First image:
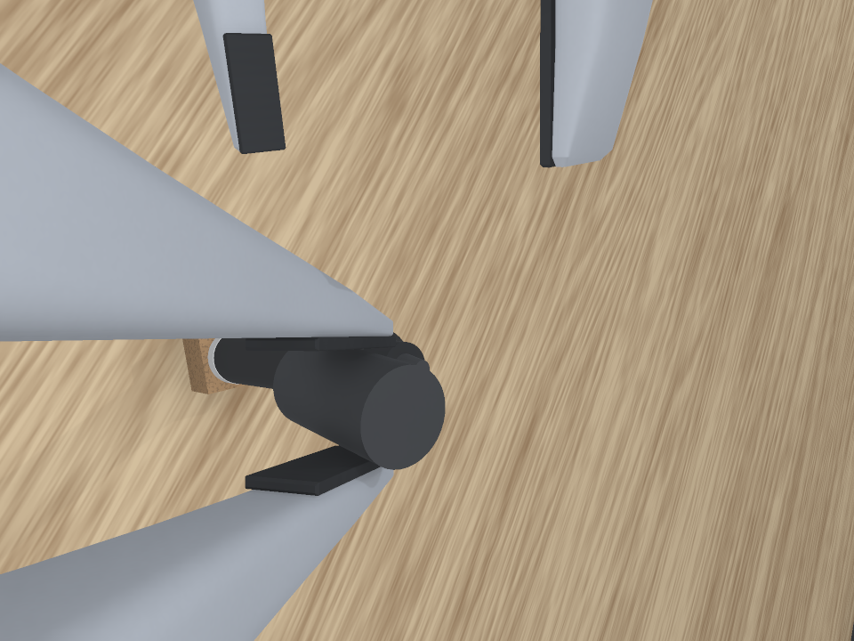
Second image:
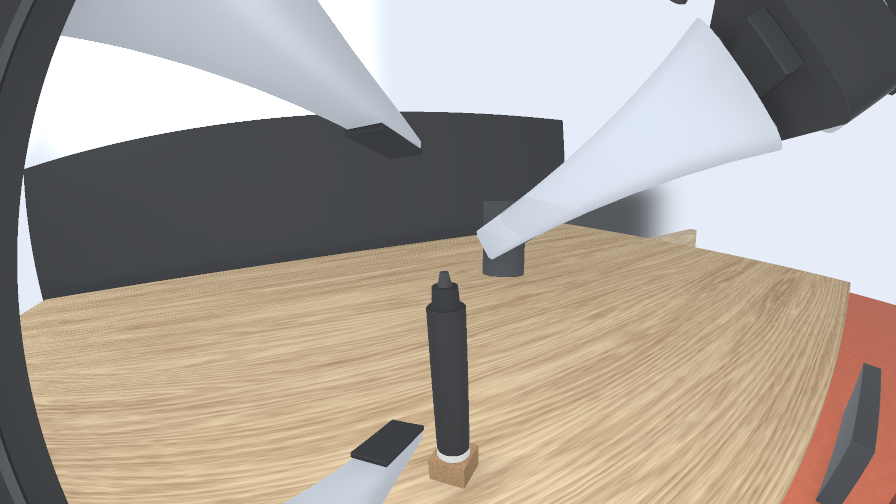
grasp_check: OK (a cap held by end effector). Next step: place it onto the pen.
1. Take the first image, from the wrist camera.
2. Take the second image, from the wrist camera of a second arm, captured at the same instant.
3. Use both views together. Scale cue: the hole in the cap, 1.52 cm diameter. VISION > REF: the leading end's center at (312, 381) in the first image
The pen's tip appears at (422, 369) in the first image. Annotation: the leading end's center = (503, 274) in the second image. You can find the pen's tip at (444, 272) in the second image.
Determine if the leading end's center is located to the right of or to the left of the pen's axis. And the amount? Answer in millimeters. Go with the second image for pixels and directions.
27.0 mm right
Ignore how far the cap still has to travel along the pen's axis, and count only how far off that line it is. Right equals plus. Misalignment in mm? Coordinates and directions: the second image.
27.0 mm
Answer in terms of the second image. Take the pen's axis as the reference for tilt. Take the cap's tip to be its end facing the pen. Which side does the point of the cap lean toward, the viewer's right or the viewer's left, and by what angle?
The viewer's left, 3°
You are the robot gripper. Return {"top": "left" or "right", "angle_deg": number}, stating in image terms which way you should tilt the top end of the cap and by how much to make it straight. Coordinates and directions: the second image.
{"top": "left", "angle_deg": 3}
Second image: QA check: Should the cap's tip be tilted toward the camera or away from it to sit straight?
The tip should be tilted 8° away from the camera.
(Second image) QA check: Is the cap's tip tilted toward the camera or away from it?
The tip is tilted 8° toward the camera.
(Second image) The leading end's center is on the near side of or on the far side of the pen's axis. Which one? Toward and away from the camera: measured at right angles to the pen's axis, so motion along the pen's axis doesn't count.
near side
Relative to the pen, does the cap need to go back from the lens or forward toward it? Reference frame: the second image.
Back from the lens, 14.9 mm.
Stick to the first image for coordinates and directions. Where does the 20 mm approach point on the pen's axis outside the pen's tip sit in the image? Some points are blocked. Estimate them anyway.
(480, 372)
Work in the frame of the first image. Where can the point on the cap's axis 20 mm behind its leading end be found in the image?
(367, 402)
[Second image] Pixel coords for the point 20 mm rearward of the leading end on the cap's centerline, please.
(504, 228)
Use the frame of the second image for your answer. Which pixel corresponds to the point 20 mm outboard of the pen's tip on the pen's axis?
(441, 230)
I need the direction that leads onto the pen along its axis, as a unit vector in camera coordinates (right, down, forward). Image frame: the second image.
[0.06, 0.98, 0.21]
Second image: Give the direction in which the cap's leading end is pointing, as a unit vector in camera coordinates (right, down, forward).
[-0.01, 1.00, 0.09]
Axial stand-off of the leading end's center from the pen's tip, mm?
2.3 mm
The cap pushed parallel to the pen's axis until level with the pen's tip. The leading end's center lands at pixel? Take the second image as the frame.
(503, 279)
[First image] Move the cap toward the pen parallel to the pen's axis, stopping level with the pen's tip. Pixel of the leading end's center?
(307, 380)
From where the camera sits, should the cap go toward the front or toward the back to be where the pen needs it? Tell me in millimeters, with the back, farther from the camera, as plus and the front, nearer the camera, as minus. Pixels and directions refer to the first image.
+30.5 mm
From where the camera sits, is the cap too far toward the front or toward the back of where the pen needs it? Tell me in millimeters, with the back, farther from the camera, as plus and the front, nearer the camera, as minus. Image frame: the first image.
-30.5 mm
